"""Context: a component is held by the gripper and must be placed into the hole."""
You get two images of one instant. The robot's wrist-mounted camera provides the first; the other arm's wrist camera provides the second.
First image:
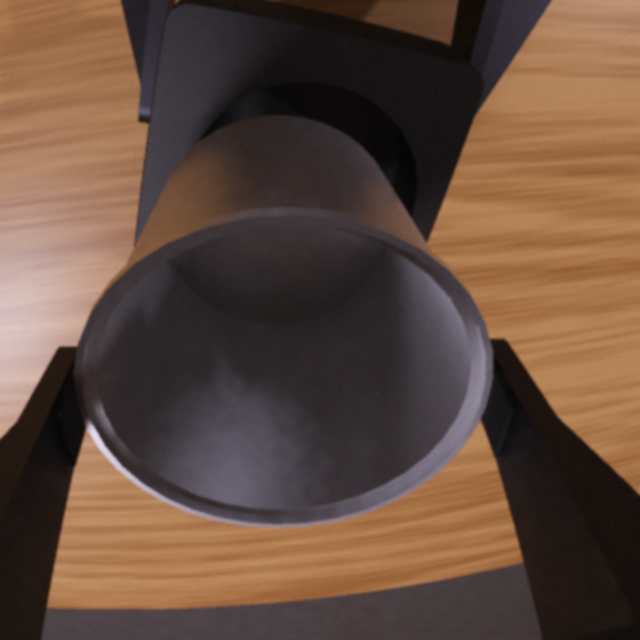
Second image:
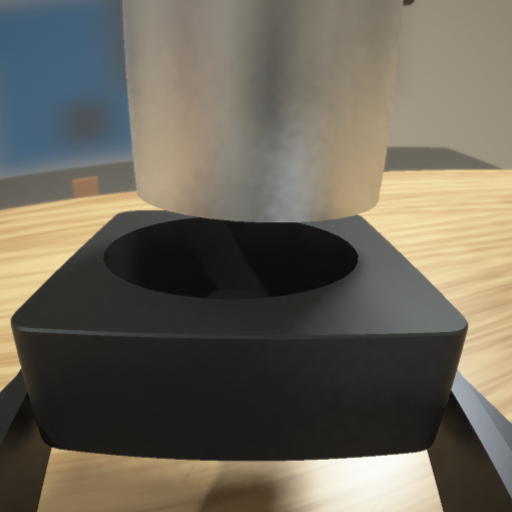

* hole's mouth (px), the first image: [303, 194]
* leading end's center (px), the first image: [277, 229]
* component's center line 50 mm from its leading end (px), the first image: [285, 406]
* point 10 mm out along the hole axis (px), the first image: [305, 216]
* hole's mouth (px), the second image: [230, 246]
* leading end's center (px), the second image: [257, 186]
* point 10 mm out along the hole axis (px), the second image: [231, 196]
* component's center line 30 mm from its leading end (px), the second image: [261, 32]
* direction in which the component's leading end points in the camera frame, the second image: [-0.01, 0.91, 0.40]
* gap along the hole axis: 11.4 mm
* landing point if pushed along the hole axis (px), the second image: [256, 241]
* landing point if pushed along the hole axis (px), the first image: [276, 202]
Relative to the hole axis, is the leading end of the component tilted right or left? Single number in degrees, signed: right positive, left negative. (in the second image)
-1
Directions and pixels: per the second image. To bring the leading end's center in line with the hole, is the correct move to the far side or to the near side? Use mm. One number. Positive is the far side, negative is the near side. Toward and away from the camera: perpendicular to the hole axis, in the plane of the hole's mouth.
-3.3
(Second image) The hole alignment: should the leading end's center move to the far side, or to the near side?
near side
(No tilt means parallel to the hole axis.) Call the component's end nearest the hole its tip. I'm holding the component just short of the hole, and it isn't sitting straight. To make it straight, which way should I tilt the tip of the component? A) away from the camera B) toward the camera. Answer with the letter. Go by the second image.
B
